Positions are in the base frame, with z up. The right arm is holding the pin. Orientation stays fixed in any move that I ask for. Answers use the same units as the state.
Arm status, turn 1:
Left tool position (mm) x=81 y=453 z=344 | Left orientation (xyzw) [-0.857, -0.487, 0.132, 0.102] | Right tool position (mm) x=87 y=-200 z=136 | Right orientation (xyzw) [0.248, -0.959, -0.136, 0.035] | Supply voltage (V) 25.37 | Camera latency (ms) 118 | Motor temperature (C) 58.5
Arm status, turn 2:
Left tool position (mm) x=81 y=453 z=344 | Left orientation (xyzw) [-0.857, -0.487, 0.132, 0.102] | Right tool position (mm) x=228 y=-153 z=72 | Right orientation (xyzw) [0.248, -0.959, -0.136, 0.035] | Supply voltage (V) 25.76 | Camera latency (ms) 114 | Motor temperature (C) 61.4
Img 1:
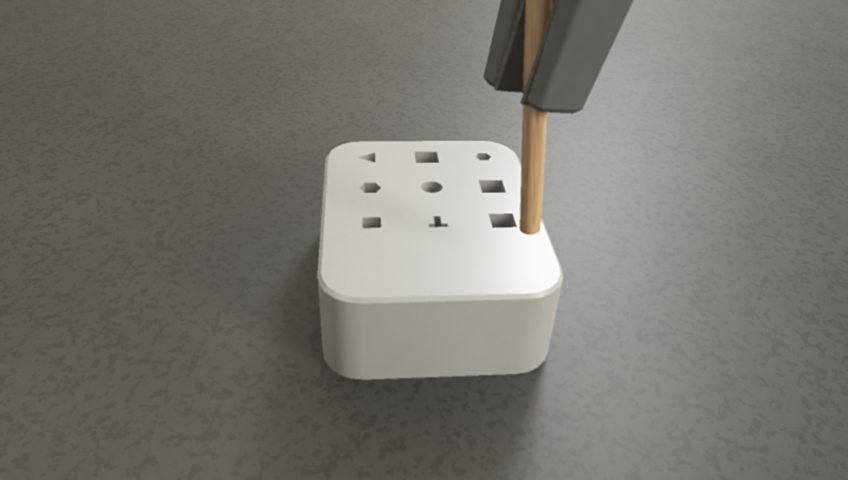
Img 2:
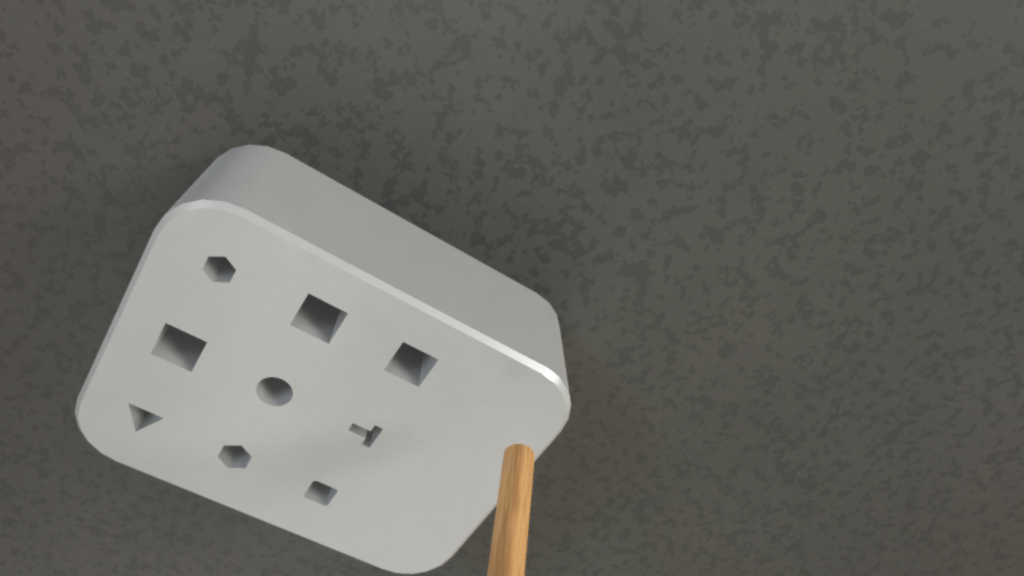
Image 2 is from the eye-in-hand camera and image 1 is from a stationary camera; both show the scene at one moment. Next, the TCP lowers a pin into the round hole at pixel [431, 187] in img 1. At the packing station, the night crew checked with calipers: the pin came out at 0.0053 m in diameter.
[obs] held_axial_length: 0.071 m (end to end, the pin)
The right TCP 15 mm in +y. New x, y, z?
x=228 y=-138 z=72

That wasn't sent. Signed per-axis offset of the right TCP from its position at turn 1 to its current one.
x=141 y=47 z=-64

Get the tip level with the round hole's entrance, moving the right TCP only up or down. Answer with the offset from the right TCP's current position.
x=0 y=0 z=-12
